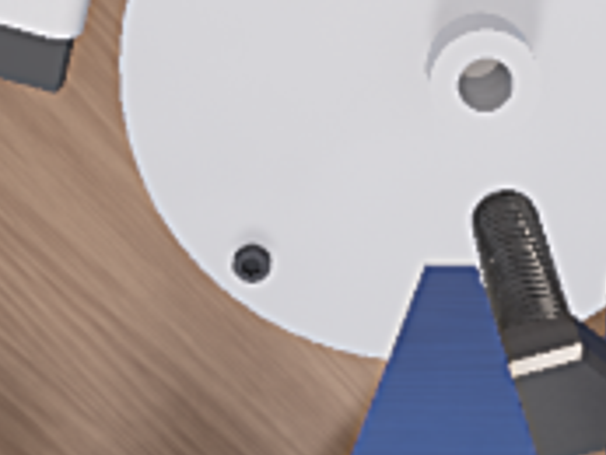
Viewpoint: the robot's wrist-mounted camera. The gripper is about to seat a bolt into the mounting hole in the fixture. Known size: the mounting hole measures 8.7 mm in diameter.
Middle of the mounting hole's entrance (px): [485, 85]
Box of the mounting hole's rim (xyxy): [457, 57, 513, 112]
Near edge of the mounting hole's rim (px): [478, 59]
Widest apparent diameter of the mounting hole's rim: 57 px
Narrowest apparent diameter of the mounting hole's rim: 54 px
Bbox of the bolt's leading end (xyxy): [471, 188, 536, 244]
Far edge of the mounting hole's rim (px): [493, 111]
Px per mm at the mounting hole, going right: 6.6
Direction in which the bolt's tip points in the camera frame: [-0.05, -0.45, 0.89]
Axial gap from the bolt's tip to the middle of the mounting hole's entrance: 43 mm
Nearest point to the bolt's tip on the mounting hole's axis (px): [518, 188]
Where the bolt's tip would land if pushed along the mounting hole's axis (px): [474, 107]
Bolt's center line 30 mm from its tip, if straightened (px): [537, 345]

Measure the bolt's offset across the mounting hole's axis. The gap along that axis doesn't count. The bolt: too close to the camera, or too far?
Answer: Too far

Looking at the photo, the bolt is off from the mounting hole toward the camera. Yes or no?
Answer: No

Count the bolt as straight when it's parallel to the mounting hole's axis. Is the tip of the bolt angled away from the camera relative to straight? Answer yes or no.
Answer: no

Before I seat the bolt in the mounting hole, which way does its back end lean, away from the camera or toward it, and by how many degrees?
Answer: Away from the camera, by 8 degrees.
